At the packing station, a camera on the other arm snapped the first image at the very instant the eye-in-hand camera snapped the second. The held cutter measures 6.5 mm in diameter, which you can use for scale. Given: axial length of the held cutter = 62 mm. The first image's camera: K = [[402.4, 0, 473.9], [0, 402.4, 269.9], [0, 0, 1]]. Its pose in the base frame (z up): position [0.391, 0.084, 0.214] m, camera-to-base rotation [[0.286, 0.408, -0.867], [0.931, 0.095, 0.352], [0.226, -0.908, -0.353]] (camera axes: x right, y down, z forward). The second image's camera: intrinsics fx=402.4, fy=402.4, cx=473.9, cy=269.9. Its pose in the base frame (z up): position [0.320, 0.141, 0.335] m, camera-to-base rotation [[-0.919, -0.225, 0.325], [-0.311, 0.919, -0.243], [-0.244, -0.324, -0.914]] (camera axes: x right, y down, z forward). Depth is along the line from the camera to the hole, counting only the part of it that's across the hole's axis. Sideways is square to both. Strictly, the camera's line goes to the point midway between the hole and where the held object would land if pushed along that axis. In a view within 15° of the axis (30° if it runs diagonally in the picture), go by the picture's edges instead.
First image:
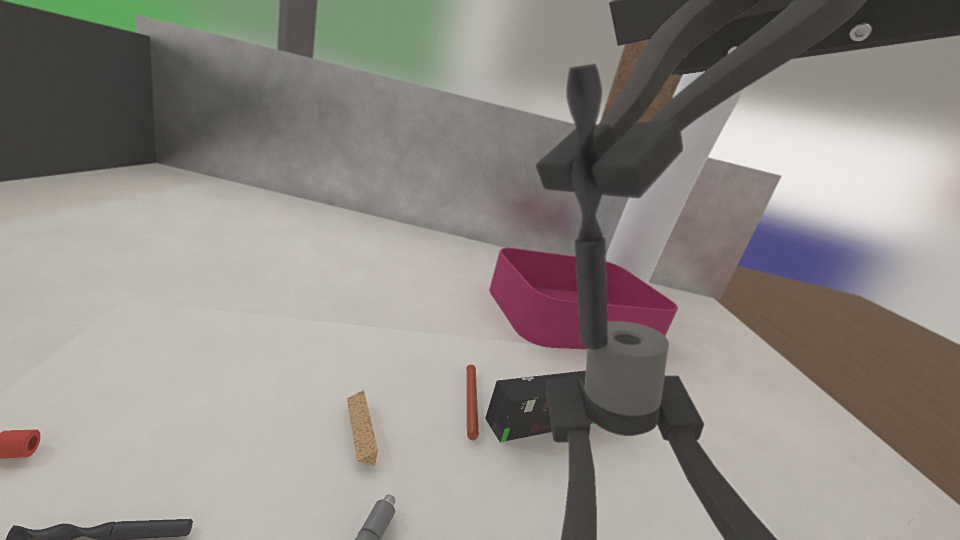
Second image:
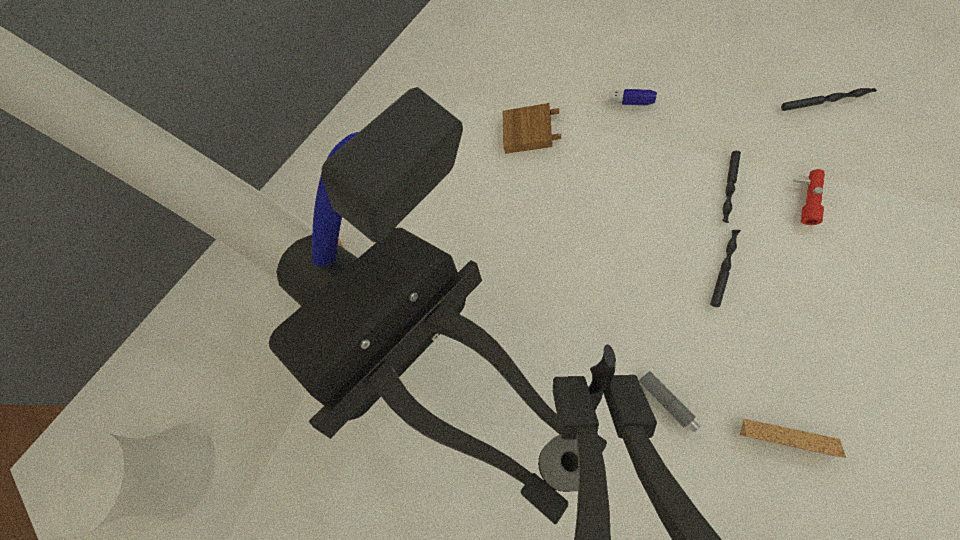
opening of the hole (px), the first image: [627, 337]
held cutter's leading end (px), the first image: [594, 343]
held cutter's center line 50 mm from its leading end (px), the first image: [585, 130]
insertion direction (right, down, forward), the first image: [0.02, 0.95, 0.30]
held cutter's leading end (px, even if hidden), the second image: [574, 430]
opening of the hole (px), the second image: [570, 461]
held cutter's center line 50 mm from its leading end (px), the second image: [600, 374]
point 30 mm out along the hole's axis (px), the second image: [586, 454]
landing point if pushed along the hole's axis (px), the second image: [574, 430]
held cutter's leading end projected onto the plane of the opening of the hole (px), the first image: [593, 346]
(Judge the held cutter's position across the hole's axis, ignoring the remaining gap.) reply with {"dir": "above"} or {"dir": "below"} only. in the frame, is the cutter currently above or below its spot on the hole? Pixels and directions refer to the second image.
{"dir": "above"}
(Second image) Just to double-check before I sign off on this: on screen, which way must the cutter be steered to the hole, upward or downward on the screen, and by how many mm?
Downward, 10.4 mm
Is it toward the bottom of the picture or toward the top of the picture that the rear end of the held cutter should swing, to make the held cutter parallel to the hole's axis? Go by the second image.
down
